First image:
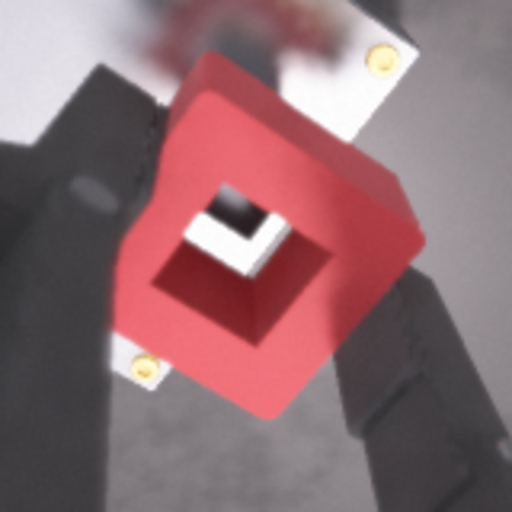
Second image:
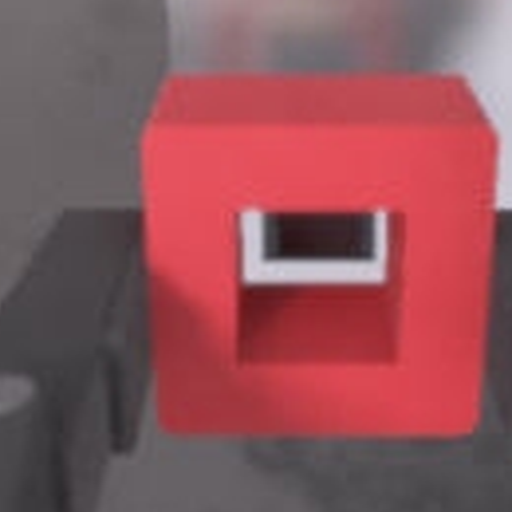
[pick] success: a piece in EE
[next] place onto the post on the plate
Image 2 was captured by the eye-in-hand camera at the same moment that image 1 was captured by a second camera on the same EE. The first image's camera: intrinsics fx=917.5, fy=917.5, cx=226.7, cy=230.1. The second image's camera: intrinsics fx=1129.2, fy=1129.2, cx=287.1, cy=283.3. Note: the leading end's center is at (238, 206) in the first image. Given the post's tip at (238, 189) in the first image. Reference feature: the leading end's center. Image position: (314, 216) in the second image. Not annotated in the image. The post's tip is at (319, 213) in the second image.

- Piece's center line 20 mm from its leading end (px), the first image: (240, 266)
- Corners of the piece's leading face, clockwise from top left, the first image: (208, 45), (403, 178), (265, 345), (78, 233)
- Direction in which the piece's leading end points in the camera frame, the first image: [0.00, -0.42, 0.91]
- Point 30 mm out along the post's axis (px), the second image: (326, 321)
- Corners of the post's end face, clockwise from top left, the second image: (276, 173), (363, 173), (361, 253), (276, 253)
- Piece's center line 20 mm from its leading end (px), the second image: (318, 286)
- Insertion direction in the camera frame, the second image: [0.00, -0.42, 0.91]
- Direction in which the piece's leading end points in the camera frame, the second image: [0.00, -0.42, 0.91]
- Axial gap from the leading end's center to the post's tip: 4 mm
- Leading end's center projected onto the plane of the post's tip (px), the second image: (314, 206)
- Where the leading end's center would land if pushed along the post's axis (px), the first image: (238, 197)
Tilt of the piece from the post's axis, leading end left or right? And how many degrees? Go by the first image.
0°
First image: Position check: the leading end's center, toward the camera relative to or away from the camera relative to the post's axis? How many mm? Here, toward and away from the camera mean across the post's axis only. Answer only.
Away, 1 mm
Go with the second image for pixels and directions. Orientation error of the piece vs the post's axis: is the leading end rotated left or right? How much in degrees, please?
0°
